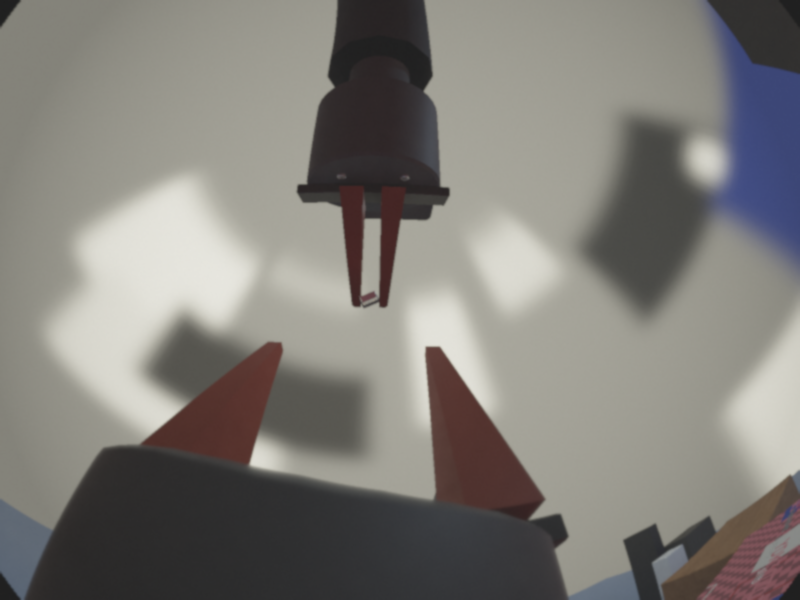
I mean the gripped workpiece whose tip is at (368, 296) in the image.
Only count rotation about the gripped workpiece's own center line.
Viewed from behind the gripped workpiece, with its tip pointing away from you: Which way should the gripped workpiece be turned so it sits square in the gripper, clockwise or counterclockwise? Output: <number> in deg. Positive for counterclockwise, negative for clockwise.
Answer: +24
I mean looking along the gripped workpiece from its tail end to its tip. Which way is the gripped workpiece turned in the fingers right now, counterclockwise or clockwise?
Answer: clockwise
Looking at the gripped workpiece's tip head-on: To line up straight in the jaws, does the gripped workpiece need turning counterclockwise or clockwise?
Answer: clockwise
